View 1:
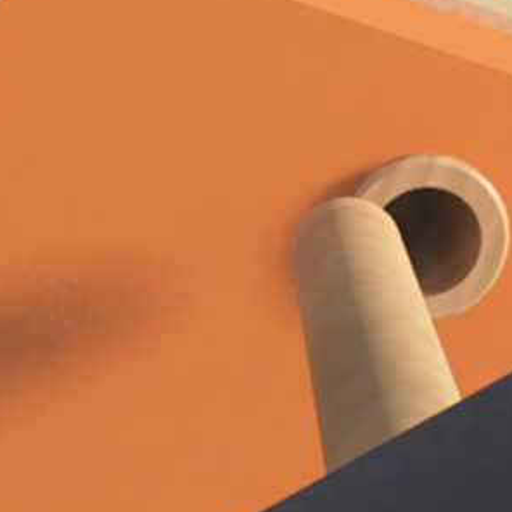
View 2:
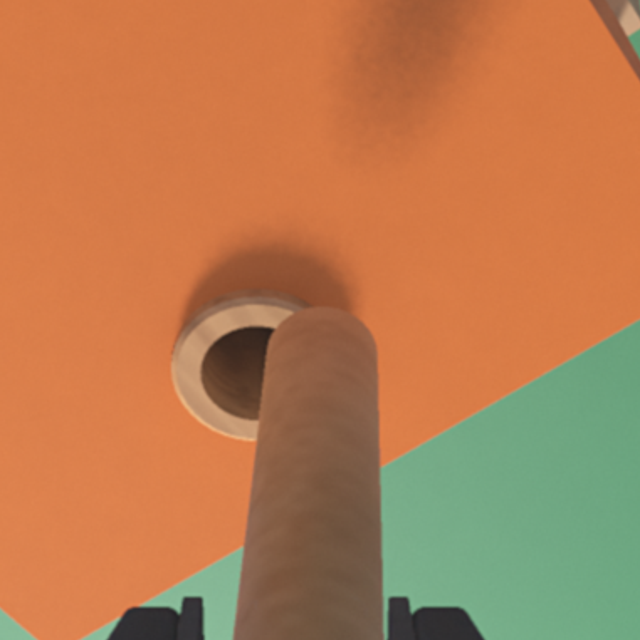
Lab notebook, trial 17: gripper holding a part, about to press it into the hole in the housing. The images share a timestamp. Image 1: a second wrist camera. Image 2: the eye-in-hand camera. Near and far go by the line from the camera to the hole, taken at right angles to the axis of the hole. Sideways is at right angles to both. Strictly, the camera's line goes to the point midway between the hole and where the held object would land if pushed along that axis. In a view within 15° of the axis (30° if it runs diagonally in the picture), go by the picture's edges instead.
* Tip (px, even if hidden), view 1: (344, 245)
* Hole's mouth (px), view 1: (425, 242)
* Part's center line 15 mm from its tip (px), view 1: (369, 338)
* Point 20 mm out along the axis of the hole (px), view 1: (489, 340)
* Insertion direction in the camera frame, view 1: [-0.19, -0.26, 0.95]
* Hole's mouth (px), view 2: (257, 374)
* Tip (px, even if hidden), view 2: (322, 350)
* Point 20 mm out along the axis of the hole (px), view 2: (249, 560)
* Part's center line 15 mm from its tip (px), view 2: (316, 474)
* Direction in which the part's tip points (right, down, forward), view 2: [0.04, -0.52, 0.86]
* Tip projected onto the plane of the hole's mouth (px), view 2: (321, 319)
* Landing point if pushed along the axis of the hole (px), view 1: (337, 229)
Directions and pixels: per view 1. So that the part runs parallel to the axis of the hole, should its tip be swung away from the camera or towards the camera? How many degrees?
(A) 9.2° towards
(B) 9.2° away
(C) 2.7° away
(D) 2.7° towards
C
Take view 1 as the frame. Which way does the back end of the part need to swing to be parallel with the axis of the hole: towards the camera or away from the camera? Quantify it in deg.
2.7° towards
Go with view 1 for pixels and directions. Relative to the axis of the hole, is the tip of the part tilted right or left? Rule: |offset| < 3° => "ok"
Right
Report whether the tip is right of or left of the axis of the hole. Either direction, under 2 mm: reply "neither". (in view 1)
Left
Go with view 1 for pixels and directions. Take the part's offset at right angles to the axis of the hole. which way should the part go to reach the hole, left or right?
right
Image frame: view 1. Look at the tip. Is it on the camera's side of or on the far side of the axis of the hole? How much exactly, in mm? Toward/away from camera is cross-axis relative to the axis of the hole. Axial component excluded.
4.0 mm to the camera's side
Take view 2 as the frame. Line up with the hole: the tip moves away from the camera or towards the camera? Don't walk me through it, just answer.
Away
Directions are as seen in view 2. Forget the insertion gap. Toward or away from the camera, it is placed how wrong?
Too much toward the camera
